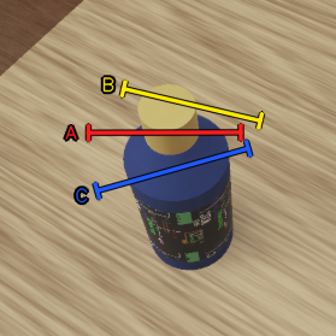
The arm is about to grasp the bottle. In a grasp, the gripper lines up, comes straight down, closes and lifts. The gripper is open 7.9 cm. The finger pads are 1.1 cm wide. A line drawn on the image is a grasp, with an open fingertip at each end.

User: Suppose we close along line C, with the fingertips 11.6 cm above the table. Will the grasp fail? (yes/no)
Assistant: yes
